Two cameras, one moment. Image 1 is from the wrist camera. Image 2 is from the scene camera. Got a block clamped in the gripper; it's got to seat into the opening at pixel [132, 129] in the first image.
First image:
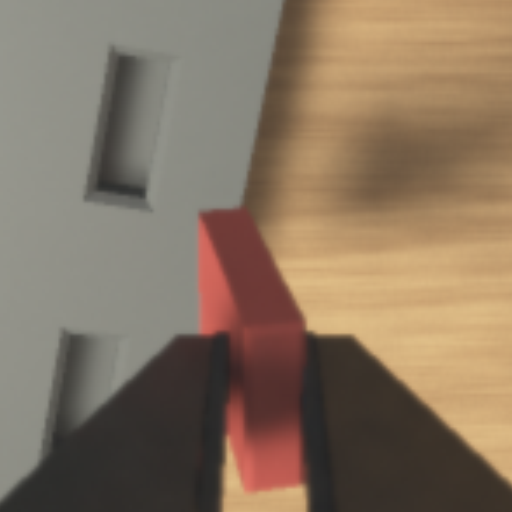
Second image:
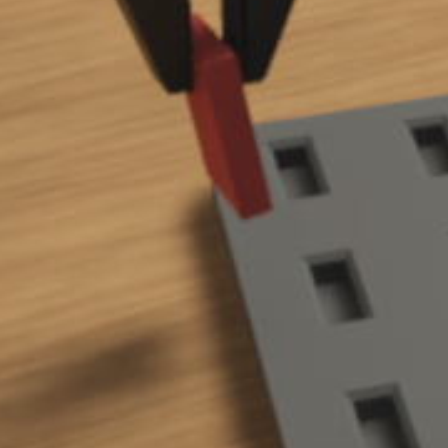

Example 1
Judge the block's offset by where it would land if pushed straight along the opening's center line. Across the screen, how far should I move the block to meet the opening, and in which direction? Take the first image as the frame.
8.6 mm to the left

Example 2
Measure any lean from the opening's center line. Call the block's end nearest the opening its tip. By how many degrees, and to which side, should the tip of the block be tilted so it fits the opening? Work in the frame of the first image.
4° to the right

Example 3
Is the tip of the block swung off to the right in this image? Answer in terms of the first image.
No.

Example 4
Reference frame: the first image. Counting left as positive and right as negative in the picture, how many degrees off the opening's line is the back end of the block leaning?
-4°

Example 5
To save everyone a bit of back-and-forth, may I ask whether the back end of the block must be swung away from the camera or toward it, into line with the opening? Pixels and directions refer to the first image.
Toward

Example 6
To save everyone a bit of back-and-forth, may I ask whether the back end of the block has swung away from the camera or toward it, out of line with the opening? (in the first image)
Away

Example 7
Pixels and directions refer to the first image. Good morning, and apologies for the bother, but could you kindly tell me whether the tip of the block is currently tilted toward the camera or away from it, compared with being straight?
Toward

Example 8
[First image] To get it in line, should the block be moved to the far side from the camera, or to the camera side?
To the camera side, 16.2 mm.

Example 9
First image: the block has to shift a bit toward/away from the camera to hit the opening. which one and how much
toward, 16.2 mm

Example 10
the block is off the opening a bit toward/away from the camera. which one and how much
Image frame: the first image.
away, 16.2 mm

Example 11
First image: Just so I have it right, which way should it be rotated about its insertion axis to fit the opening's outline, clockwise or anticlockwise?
Clockwise
